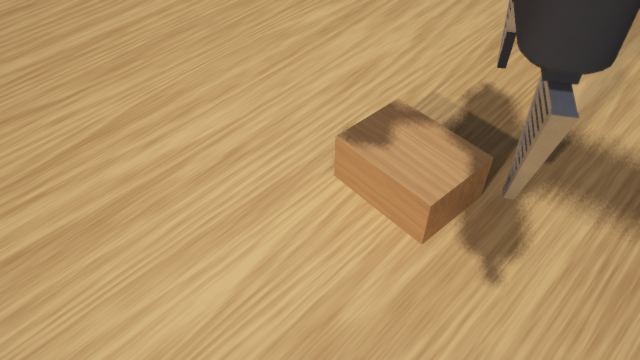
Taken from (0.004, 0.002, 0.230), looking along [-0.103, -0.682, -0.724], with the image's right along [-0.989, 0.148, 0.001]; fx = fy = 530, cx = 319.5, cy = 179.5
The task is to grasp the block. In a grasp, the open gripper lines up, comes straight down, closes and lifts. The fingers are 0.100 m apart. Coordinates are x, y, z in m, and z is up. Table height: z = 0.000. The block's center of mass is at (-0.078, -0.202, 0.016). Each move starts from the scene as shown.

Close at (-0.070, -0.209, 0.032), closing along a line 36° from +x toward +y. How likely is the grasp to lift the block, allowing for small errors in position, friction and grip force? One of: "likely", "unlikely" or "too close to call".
too close to call

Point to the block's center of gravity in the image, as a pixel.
(409, 167)

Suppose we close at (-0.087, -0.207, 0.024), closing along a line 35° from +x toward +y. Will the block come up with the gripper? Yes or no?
Yes

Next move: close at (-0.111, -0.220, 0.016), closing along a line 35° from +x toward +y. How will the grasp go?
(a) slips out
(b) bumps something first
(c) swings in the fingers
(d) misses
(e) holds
b

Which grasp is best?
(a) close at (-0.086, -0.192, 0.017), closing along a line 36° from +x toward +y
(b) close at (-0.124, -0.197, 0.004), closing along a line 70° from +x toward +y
(a)

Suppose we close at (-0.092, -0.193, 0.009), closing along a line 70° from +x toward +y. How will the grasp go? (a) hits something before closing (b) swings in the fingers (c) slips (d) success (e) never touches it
c
